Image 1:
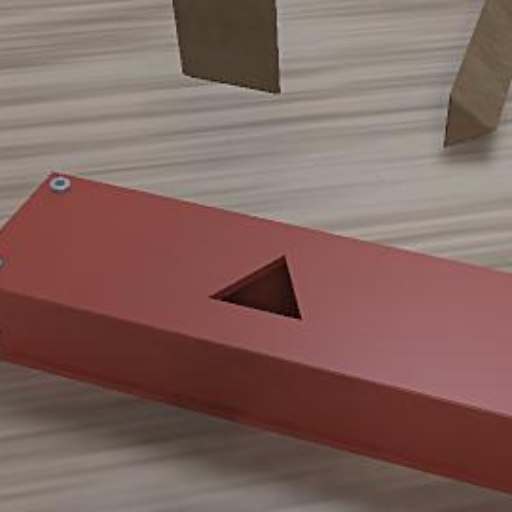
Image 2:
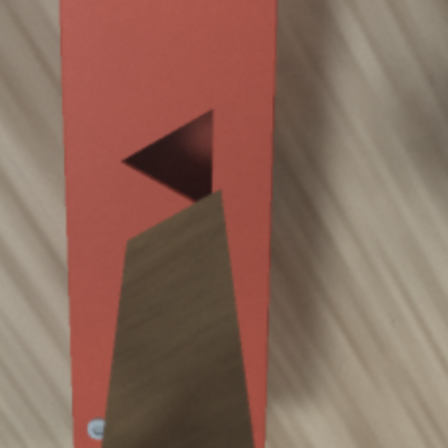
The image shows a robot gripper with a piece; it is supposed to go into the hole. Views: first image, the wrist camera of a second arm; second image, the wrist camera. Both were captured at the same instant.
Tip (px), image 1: [242, 72]
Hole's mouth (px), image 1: [264, 290]
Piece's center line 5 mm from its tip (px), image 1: [240, 42]
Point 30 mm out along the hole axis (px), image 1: [255, 165]
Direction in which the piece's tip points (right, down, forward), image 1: [-0.03, 0.61, 0.79]
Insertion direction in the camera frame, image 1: [-0.03, 0.61, 0.79]
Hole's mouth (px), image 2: [181, 161]
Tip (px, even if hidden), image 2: [189, 239]
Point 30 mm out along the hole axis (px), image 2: [182, 204]
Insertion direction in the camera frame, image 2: [0.00, -0.34, 0.94]
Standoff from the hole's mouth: 47.9 mm
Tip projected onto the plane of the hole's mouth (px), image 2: [186, 164]
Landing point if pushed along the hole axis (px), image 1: [261, 292]
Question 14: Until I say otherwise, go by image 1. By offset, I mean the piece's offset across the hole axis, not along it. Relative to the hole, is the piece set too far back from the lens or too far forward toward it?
Too far forward toward the lens, 0.6 mm.
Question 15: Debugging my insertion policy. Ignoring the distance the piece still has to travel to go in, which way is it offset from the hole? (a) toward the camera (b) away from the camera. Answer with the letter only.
a
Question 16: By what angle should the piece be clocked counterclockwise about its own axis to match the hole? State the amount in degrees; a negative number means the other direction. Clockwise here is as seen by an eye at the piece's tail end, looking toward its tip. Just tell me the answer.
0.0
